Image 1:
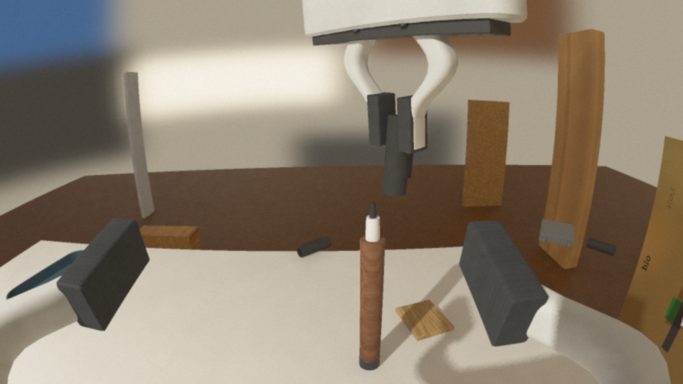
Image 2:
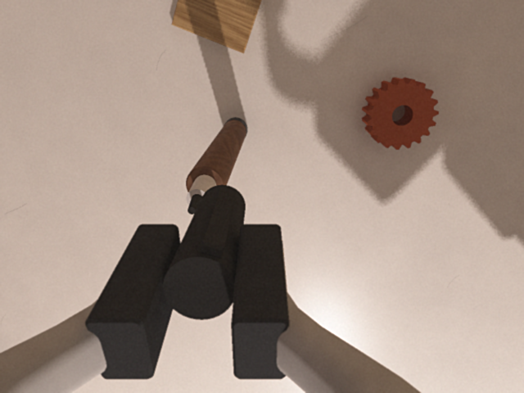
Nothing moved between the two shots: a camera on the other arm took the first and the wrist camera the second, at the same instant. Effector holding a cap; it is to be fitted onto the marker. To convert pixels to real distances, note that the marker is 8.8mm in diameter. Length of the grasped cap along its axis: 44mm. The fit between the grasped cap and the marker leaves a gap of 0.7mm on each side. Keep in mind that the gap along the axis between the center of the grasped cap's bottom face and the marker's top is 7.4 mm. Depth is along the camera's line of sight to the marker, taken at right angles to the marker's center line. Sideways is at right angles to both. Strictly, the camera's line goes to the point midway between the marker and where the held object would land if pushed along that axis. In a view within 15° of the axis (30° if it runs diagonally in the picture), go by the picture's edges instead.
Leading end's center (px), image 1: (393, 193)
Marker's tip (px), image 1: (373, 202)
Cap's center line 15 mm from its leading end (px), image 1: (396, 167)
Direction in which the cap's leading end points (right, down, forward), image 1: [-0.05, 0.95, 0.30]
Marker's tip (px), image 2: (191, 210)
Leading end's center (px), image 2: (223, 206)
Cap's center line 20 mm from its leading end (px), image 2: (214, 234)
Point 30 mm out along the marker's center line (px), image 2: (164, 260)
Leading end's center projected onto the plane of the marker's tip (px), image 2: (226, 196)
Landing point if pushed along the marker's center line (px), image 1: (393, 205)
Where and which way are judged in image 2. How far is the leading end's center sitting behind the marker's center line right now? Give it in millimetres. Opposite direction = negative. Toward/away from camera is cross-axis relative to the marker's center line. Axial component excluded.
-9.7
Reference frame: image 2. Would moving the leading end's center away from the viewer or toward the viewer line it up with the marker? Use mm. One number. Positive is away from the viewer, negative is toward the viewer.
9.7
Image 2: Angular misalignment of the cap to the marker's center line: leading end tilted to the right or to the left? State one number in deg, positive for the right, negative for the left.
-1.2
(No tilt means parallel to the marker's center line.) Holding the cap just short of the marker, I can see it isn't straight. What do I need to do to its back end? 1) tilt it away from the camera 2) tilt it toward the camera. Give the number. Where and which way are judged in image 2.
1
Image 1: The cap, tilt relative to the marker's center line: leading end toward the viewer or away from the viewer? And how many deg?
0.0°
